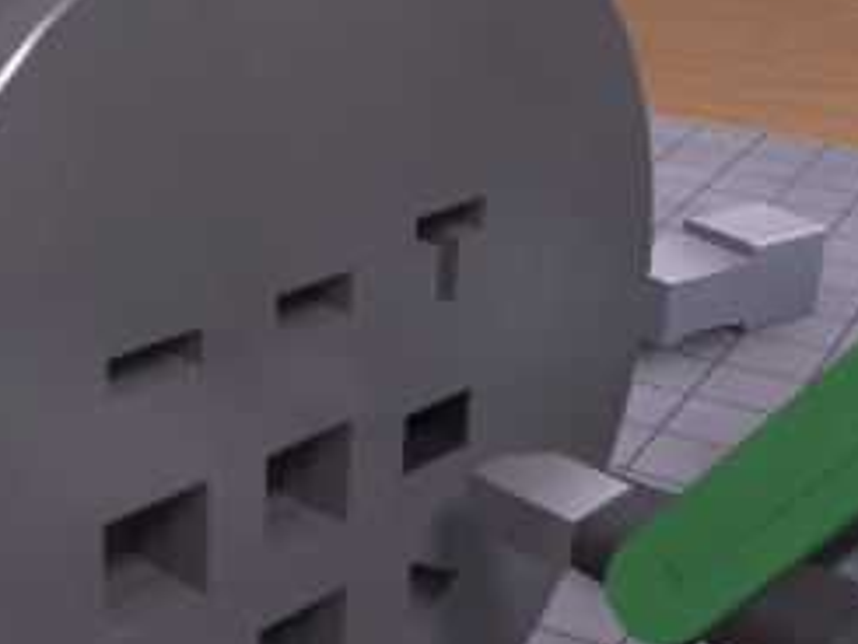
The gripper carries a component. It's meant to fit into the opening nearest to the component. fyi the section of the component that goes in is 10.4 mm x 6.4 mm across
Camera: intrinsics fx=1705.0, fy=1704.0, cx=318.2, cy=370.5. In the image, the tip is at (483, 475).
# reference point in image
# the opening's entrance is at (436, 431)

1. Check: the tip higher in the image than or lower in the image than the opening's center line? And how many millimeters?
Lower, 2.4 mm
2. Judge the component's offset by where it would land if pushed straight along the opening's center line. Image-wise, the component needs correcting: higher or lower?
Higher
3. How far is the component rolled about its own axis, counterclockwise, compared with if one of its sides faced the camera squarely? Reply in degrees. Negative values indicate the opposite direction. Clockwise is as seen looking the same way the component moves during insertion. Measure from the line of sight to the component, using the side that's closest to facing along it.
35
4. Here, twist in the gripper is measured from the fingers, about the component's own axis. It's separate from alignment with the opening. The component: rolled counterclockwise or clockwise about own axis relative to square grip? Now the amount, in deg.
Counterclockwise, 18°
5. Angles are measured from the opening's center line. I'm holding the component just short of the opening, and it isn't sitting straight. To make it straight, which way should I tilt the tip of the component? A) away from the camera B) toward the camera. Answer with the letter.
A
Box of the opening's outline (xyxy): [403, 389, 469, 474]
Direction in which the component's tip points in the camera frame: [-0.73, -0.34, 0.59]
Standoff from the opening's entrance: 8.3 mm
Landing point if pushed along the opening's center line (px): (424, 449)
